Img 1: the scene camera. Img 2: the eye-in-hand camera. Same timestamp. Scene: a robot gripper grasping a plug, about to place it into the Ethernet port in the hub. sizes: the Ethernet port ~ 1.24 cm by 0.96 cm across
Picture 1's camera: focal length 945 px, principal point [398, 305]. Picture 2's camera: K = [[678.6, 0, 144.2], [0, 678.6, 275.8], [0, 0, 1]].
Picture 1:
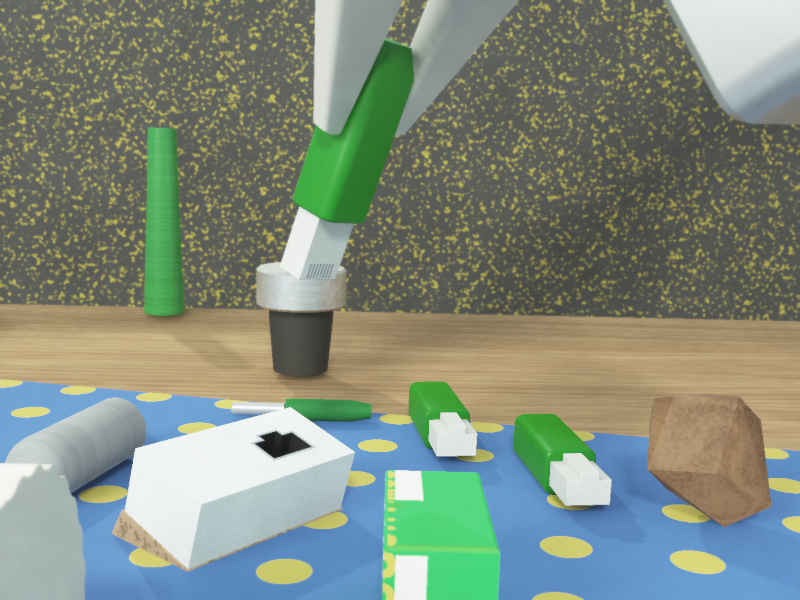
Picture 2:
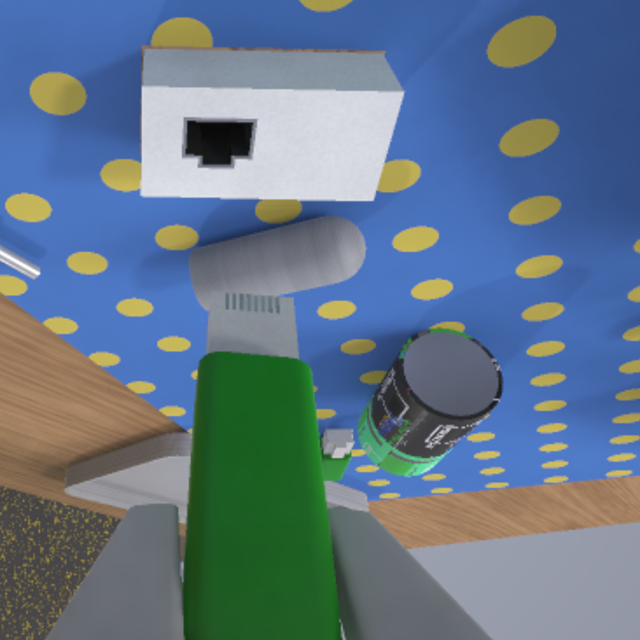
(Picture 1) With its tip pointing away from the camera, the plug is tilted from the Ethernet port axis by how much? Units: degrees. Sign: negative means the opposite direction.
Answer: -2
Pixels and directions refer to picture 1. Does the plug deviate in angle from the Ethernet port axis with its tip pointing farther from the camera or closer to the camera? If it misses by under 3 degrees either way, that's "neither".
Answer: neither
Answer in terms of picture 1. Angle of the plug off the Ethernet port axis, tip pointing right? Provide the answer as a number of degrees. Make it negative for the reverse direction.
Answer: -6
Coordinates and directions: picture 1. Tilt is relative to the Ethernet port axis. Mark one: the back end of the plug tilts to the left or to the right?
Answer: right
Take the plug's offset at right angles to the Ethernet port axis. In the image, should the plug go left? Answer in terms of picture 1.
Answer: No
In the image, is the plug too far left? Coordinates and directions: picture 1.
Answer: Yes
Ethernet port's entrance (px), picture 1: [283, 445]
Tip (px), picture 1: [307, 273]
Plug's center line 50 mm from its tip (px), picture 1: [379, 58]
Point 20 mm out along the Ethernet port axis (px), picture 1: [300, 372]
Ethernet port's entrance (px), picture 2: [218, 138]
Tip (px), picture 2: [249, 310]
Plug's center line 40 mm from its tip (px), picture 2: [254, 573]
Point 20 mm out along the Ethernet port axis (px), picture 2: [225, 199]
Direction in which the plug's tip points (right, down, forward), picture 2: [0.11, -0.62, 0.78]
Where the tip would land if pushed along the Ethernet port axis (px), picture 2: [228, 151]
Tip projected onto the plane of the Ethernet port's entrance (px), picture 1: [269, 441]
